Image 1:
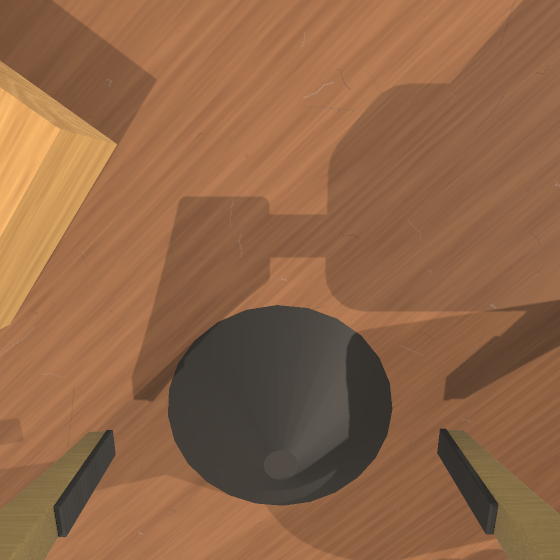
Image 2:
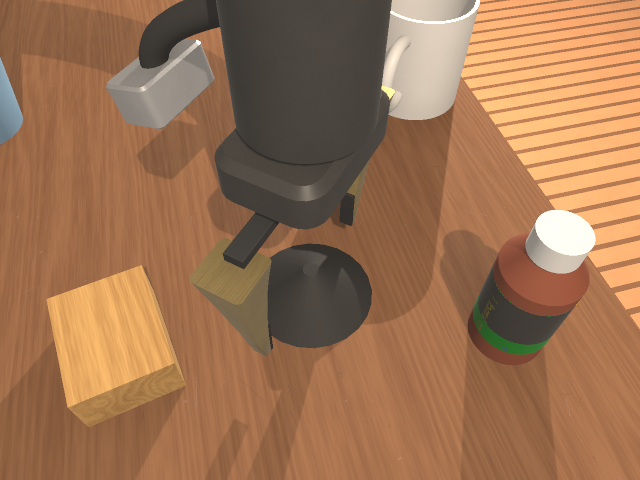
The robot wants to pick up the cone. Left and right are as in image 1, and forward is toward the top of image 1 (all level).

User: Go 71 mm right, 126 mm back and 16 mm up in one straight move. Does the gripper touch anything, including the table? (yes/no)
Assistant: yes
